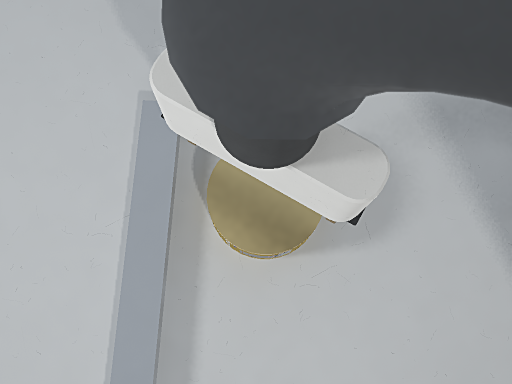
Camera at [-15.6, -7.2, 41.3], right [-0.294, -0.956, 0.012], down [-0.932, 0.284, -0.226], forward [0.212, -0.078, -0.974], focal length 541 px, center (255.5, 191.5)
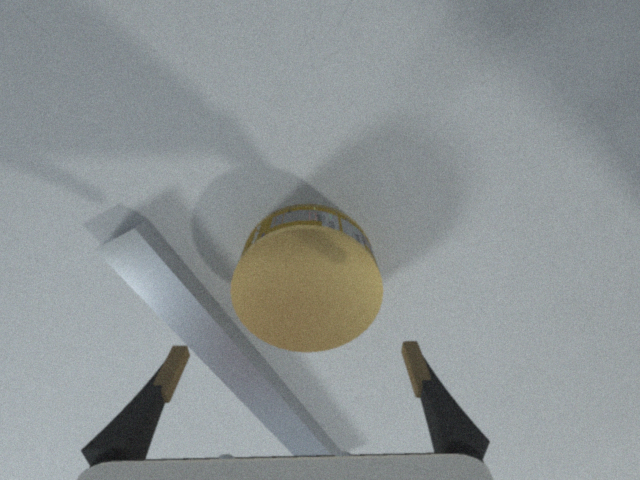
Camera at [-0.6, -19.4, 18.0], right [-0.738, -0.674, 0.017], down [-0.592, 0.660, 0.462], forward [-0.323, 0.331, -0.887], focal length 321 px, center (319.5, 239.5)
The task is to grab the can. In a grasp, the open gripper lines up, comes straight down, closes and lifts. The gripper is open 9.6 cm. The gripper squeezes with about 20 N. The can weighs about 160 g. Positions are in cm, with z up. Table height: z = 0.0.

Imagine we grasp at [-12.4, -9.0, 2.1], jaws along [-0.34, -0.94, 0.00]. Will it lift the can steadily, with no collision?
No.
